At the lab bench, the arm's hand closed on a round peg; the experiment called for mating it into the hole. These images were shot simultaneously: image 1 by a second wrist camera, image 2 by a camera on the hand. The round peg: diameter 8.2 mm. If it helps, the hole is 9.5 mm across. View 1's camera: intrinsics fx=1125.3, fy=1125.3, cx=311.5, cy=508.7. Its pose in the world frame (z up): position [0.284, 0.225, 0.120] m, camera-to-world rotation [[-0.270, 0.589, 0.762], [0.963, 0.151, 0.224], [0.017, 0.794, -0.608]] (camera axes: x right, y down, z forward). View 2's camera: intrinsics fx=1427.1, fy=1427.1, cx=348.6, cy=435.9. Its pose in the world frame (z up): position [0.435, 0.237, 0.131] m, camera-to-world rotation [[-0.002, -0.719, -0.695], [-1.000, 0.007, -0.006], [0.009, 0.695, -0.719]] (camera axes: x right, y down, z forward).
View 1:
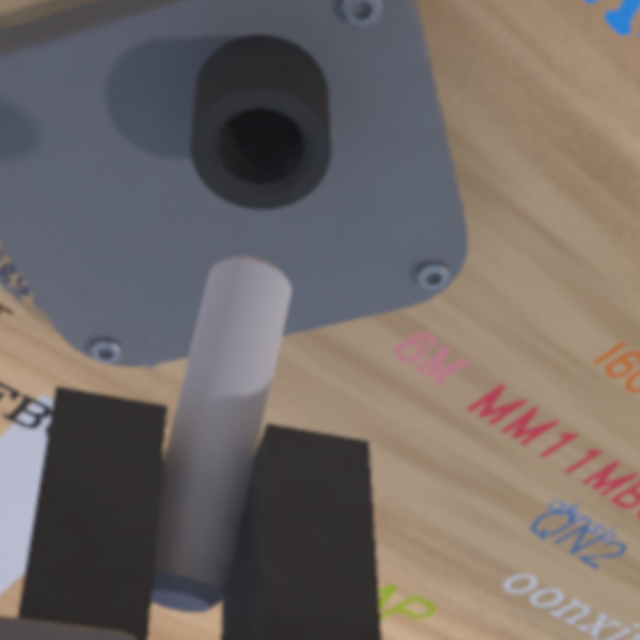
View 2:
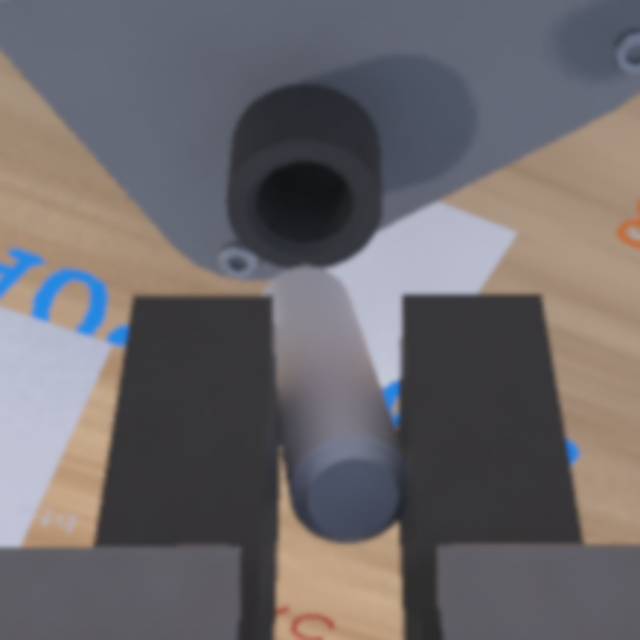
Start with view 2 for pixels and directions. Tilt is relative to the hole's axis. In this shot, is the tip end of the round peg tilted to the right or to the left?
It's tilted to the left.
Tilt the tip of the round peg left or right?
Right
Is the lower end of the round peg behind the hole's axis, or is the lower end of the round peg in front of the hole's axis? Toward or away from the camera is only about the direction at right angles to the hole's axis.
in front
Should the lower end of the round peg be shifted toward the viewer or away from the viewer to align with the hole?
away
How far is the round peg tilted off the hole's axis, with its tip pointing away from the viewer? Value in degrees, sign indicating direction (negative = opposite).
18
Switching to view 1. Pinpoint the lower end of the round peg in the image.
[252, 273]
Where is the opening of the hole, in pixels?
[261, 152]
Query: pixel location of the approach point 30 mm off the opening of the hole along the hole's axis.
[257, 350]
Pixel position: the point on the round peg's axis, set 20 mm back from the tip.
[210, 454]
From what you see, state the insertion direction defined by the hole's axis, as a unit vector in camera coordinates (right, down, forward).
[-0.02, -0.79, 0.61]
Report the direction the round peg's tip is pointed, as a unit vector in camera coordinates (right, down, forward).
[0.17, -0.91, 0.37]
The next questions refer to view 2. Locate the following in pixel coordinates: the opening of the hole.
[304, 208]
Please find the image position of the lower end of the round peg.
[303, 307]
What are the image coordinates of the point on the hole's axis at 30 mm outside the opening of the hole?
[299, 423]
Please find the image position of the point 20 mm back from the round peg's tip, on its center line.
[329, 405]
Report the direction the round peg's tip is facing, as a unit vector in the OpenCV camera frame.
[-0.12, -0.44, 0.89]
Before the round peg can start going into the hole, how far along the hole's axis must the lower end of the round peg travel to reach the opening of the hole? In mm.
17 mm
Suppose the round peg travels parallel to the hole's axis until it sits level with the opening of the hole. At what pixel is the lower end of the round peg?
[306, 191]
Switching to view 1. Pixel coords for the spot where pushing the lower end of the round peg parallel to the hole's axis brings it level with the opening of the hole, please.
[255, 166]
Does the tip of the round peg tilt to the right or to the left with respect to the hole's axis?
right
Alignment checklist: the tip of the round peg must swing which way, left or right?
left
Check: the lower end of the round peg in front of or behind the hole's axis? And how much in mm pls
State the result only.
behind, 2 mm
